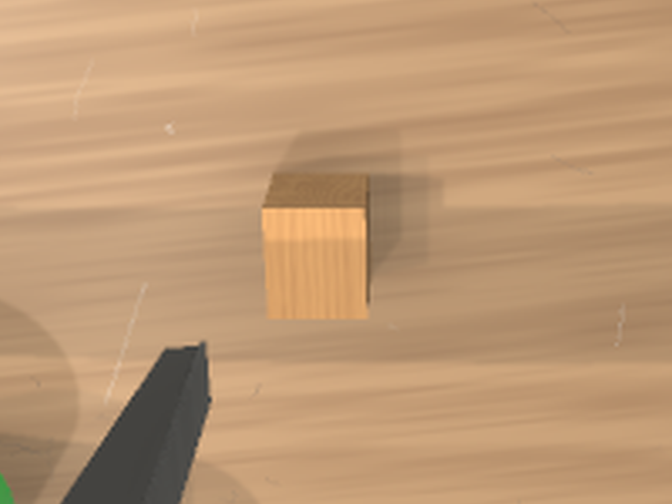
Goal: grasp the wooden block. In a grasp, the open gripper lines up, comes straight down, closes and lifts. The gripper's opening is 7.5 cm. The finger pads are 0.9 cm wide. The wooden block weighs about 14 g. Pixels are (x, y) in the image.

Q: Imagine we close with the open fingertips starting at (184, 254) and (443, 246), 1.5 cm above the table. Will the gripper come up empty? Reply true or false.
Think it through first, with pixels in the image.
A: Way in: clear.
The fingers overlap it by 0.7 cm from their tips.
Width at the pads: 2.8 cm
Once gripped, the pads press on it head-on.
Weight: about 14 g
Center of mass: (319, 244), 0.1 cm horizontally from the middle of where it's gripped
The pads can hold that.
Answer: false
